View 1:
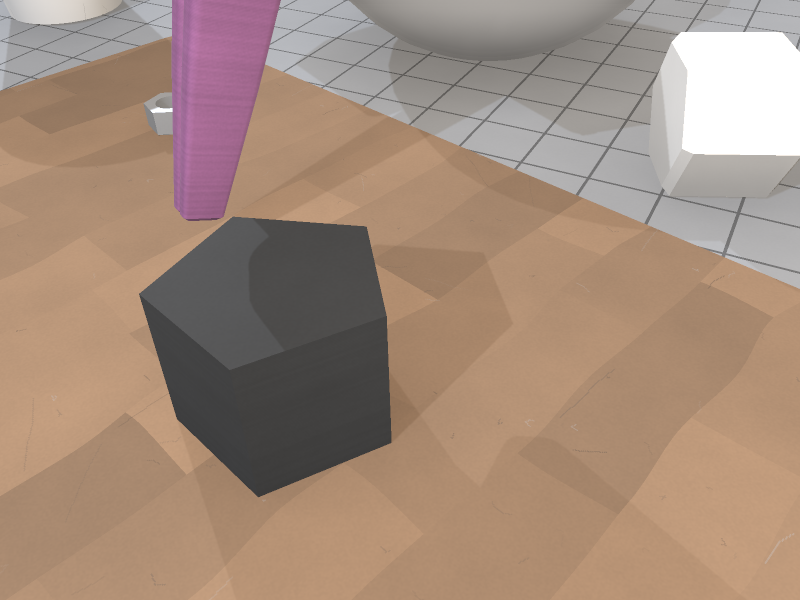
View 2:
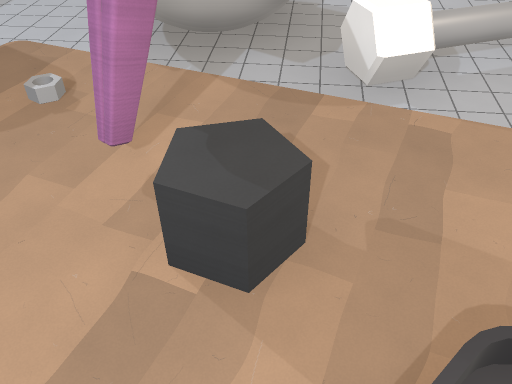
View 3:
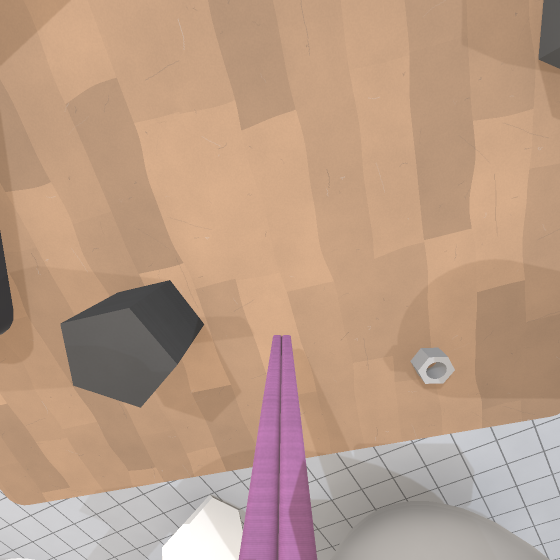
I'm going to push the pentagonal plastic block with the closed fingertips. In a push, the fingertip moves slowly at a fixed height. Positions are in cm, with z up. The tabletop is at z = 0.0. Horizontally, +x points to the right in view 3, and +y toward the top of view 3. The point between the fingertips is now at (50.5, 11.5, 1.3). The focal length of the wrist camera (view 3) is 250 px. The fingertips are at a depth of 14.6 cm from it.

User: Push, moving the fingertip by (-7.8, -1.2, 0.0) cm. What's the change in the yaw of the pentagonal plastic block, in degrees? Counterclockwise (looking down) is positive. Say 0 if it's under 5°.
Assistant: -27
